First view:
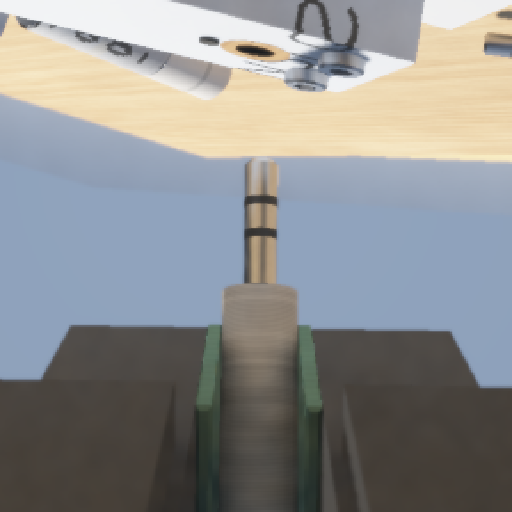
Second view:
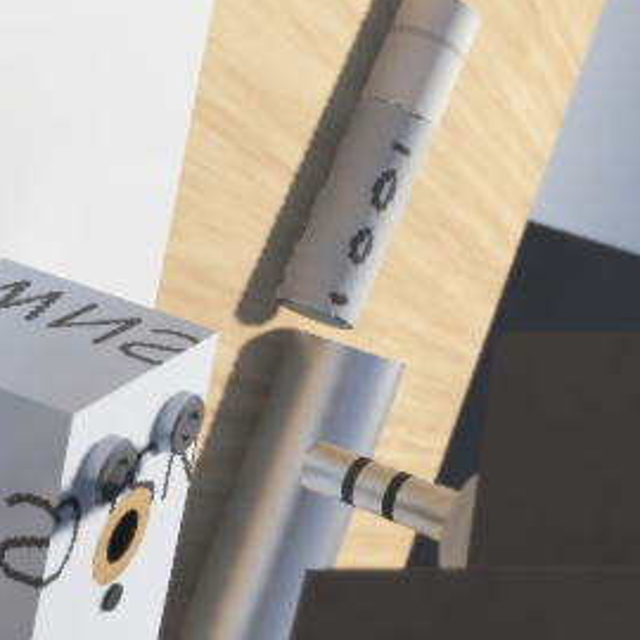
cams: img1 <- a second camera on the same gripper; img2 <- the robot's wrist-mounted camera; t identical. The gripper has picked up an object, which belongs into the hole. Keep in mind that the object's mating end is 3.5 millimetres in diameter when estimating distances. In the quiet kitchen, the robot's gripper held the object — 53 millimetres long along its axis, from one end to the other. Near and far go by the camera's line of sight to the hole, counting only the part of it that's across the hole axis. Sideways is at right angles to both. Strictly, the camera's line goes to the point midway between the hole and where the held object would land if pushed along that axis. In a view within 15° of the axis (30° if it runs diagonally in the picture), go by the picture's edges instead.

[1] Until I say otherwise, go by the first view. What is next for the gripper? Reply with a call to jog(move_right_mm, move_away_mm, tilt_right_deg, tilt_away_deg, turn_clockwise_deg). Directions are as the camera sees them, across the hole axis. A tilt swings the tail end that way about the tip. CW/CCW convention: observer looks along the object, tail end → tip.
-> jog(-2.4, -10.0, -8, 10, 0)
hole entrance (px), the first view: (255, 50)
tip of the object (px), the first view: (261, 160)
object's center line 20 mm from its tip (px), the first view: (259, 350)
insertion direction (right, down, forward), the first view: [0.16, -0.97, 0.15]
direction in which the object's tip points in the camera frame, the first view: [0.02, -0.95, 0.31]
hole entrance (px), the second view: (122, 535)
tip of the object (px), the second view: (309, 462)
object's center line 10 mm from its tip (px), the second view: (422, 505)
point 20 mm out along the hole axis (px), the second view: (379, 633)
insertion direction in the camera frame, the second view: [-0.94, -0.27, 0.20]
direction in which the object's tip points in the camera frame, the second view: [-0.89, -0.21, 0.40]
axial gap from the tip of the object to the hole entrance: 9.1 mm
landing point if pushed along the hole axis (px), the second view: (200, 423)
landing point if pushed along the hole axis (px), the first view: (274, 77)
